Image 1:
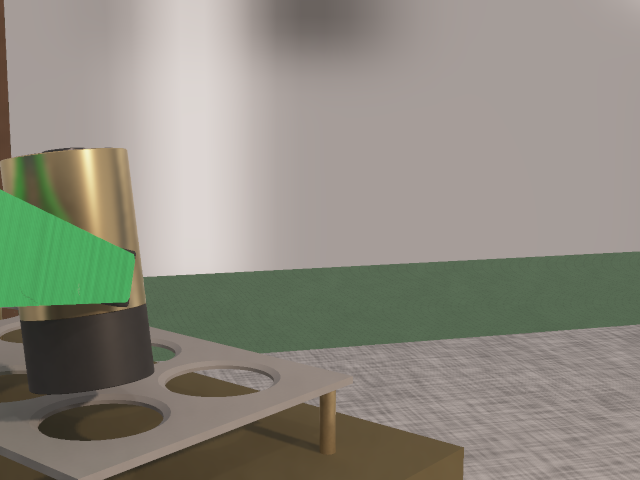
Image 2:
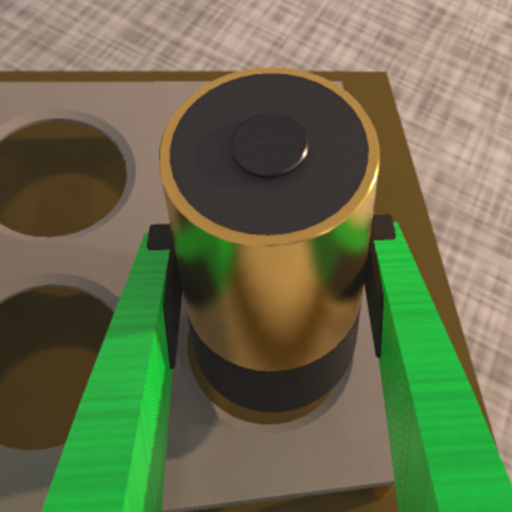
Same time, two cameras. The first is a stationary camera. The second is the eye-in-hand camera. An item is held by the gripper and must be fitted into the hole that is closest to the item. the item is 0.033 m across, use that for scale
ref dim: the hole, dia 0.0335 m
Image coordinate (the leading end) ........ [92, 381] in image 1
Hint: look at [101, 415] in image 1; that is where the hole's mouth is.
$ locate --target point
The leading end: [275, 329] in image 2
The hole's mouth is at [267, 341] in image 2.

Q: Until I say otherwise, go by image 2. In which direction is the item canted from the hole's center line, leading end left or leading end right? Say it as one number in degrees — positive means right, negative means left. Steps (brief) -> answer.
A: Leading end at [275, 329]
50 mm back along its center line: [270, 188]
If it were straight, that would be at [323, 188]
The difference has a component of 49.3 px left
At about 6.27 px/mm, that's 49.3 / 6.27 = 7.9 mm
Its back end leans asin(7.9 / 50) = 9° that way, so its leading end points right
Final answer: +9
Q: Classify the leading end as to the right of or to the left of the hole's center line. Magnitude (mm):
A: right, 0.8 mm
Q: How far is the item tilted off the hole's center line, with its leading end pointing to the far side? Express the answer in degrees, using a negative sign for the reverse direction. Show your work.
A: Leading end at [275, 329]
50 mm back along its center line: [270, 188]
If it were straight, that would be at [323, 188]
The difference has a component of 14.8 px to the near side
At about 5.17 px/mm, that's 14.8 / 5.17 = 2.9 mm
Its back end leans asin(2.9 / 50) = 3° that way, so its leading end points to the far side
Final answer: +3
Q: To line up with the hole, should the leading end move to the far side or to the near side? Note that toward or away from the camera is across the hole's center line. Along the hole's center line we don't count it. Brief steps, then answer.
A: Image 2: leading end at [275, 329], hole at [267, 341]
Image 1: leading end at [92, 381], hole at [101, 415]
Let g be the gap along the axis, d the offset away from image 2's camera, and s the offset to the right in image 2
s ≈ 0.8 mm
In image 2 it looks 2.6 mm out along the axis: 0.44 g + 0.9 d = 2.6
In image 1 it looks 9.2 mm out along the axis: 0.94 g + 0.07 d - 0.32 s = 9.2
Solving: g = 10.2 mm, d = -2.1 mm
Final answer: far side
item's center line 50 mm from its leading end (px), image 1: [69, 196]
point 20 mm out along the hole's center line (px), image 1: [98, 344]
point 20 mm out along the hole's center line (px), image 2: [282, 295]
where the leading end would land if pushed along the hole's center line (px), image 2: [267, 351]
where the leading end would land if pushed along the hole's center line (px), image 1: [94, 417]
